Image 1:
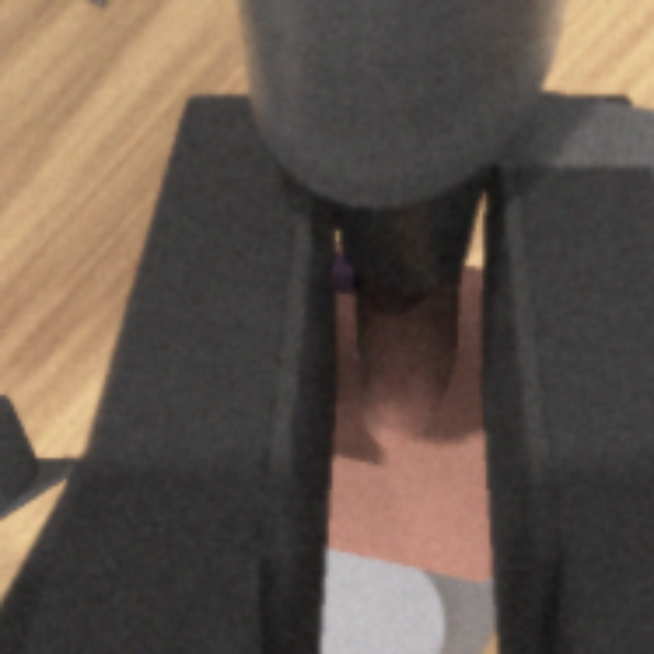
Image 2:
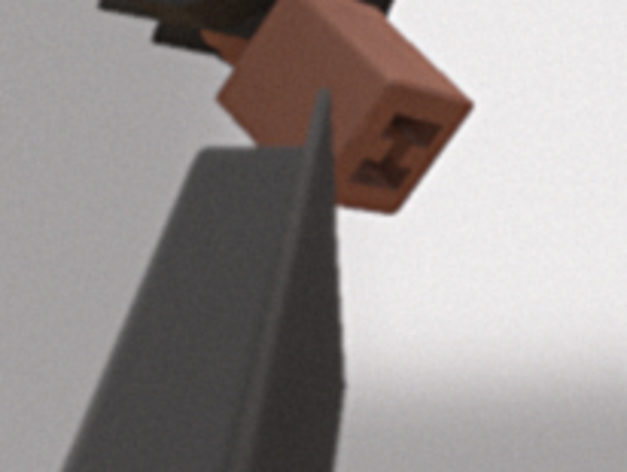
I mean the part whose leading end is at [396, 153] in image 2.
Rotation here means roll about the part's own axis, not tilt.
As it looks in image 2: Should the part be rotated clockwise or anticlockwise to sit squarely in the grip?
clockwise

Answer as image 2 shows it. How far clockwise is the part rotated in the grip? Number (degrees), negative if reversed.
-13

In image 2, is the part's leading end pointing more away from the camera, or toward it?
toward

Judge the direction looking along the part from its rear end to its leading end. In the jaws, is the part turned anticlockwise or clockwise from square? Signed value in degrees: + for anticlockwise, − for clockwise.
-13

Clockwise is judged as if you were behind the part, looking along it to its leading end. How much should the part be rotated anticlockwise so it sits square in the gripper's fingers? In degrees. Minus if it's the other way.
13
